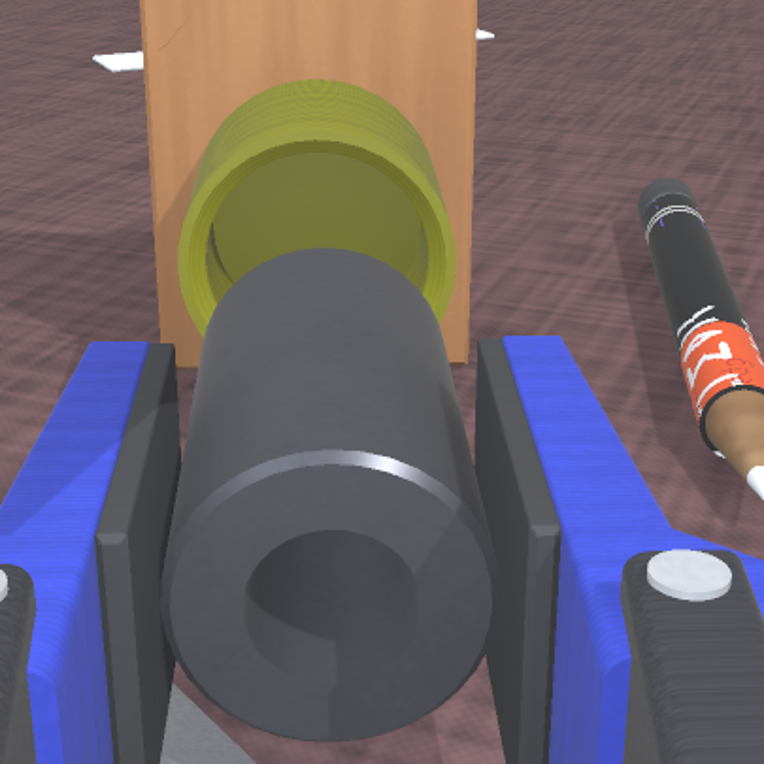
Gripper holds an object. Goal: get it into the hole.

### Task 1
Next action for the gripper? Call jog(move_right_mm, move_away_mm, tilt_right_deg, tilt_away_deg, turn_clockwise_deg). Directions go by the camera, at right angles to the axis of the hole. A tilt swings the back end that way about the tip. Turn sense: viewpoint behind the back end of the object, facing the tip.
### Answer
jog(-0.6, -0.2, 0, 0, 0)
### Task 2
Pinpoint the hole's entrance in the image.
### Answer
(317,266)
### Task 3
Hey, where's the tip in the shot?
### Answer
(323,363)
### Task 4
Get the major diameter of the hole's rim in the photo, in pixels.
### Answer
225 px
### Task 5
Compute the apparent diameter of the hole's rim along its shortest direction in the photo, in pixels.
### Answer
211 px
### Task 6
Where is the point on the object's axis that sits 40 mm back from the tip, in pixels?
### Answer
(330,563)
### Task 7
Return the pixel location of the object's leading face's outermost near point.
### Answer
(322,247)
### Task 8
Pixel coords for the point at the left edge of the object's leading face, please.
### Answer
(201,365)
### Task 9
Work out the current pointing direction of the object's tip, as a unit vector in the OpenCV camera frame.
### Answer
[-0.05, -0.38, 0.92]
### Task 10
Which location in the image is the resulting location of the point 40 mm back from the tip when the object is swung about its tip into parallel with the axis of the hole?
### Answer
(326,563)
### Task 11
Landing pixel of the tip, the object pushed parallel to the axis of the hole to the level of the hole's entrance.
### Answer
(322,267)
